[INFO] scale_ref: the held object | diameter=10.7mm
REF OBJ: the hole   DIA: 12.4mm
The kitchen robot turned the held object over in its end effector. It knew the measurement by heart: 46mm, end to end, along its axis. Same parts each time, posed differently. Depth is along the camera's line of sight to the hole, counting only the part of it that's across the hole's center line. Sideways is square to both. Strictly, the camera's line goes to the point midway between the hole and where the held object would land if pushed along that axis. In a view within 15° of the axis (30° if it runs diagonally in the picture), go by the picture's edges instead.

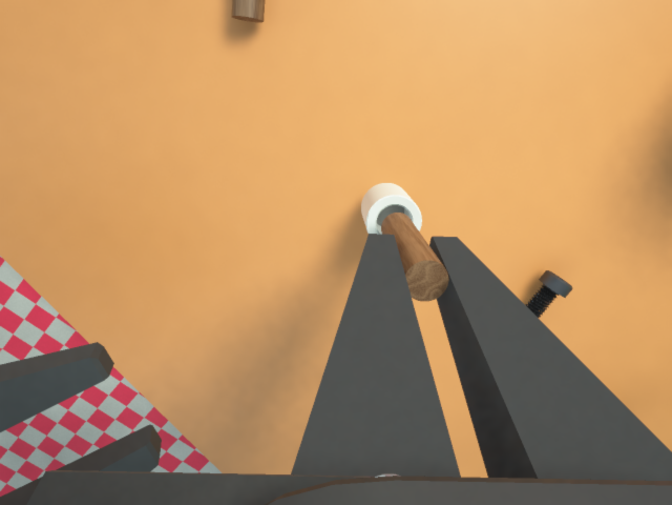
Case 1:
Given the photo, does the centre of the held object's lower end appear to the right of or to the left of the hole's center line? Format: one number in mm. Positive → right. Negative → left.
0.0

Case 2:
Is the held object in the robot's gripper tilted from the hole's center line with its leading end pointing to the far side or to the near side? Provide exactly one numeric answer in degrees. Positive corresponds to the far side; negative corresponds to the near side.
0.0

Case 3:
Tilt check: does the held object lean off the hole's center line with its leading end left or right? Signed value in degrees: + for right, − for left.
0.0

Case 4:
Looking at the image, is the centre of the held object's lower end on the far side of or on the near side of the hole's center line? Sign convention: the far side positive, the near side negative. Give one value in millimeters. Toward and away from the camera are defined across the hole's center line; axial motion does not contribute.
0.0
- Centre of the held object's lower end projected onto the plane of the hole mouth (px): (394, 222)

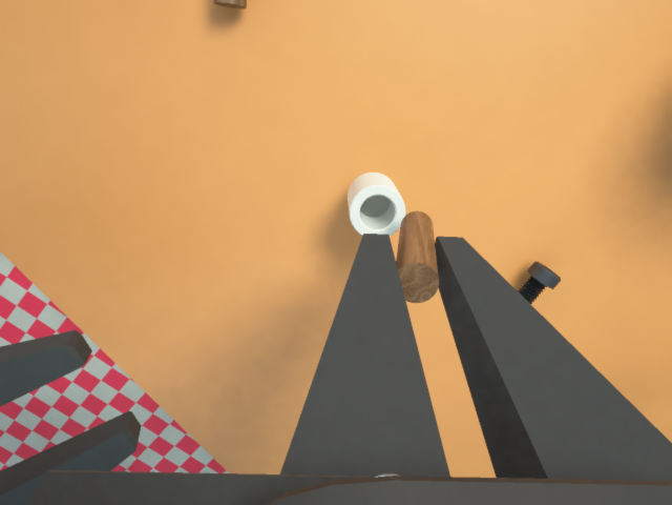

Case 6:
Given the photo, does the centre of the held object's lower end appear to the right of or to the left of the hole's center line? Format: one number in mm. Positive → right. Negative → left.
+10.1

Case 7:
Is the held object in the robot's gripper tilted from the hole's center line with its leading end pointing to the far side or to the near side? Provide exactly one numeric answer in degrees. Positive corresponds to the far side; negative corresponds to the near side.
+4.5

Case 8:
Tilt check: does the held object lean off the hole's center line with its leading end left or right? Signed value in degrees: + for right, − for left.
+8.9

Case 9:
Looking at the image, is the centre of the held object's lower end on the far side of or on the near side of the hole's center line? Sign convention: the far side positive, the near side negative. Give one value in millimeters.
+7.9
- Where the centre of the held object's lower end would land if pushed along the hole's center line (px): (413, 220)

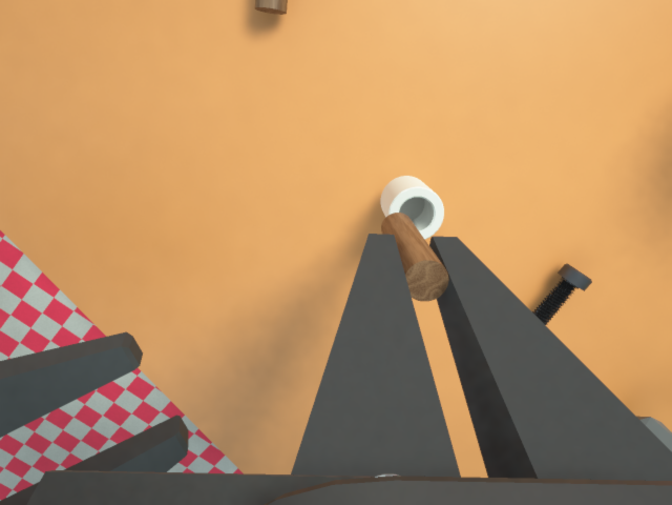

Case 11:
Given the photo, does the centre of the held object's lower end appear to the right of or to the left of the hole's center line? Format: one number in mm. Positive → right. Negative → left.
-7.8

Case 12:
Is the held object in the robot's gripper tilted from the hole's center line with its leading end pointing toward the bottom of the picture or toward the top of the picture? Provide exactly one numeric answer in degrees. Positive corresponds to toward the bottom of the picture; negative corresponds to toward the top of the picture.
0.0

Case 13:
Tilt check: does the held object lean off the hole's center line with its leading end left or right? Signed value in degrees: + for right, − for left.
0.0

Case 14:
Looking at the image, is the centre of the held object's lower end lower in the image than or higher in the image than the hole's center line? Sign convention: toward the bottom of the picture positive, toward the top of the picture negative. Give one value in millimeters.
+2.6
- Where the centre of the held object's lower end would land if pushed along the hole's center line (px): (393, 222)

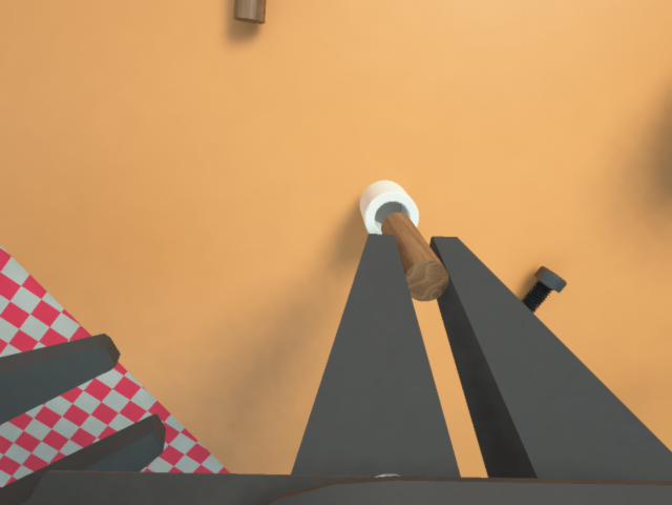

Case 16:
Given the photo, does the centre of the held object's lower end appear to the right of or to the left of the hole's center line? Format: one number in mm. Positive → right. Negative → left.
+0.1

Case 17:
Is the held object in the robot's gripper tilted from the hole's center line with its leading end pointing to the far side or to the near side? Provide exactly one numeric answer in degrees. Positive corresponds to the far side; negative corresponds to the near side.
0.0

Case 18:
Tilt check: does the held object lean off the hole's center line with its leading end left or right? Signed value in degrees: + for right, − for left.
0.0

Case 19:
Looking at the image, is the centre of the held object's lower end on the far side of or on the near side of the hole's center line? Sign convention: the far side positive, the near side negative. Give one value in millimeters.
+0.2
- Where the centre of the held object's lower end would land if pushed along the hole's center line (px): (392, 219)

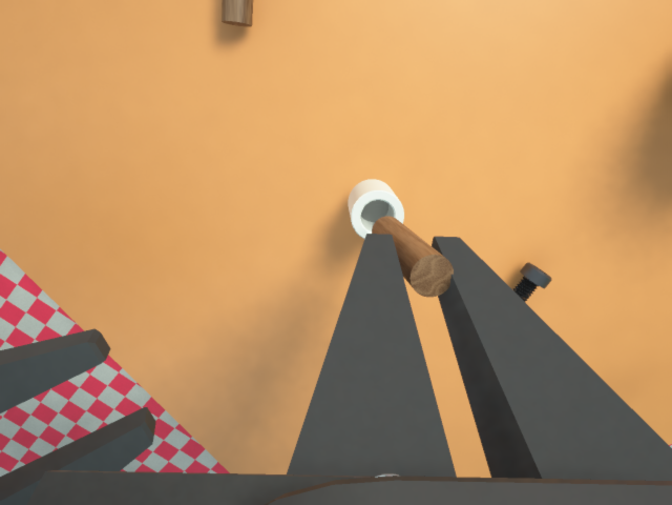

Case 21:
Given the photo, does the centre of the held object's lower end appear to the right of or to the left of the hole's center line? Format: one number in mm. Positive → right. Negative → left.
+0.8

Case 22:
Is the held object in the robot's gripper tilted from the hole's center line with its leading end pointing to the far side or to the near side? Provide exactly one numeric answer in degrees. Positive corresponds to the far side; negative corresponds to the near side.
+0.4

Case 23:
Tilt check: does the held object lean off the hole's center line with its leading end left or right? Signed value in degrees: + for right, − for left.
-6.5

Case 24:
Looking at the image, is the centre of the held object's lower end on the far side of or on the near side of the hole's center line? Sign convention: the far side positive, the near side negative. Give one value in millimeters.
+1.8
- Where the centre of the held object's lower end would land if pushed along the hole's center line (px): (381, 220)
